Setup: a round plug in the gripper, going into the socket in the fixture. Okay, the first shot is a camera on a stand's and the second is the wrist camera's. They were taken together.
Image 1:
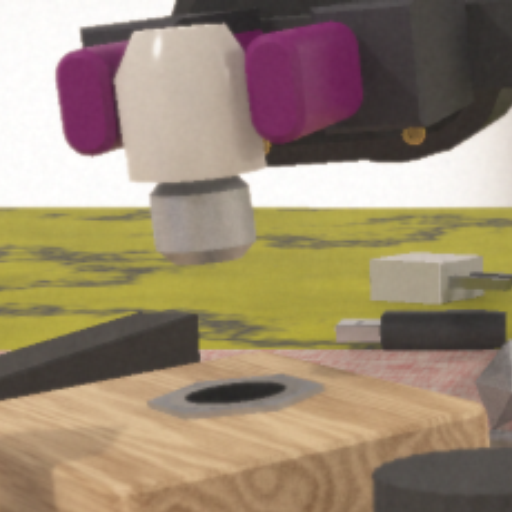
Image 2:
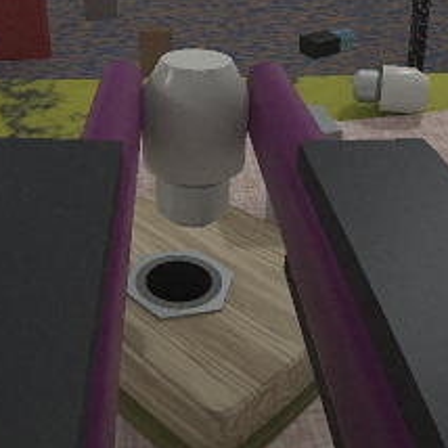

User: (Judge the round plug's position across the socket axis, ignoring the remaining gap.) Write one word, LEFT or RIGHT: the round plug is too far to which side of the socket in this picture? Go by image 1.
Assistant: LEFT
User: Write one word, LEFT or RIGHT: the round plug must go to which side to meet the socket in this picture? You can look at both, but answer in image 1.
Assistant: RIGHT
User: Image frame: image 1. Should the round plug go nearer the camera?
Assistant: Yes
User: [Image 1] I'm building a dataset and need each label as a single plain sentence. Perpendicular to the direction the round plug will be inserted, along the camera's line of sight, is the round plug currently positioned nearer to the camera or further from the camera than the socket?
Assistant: It is positioned further from the camera.
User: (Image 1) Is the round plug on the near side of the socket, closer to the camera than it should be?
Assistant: No
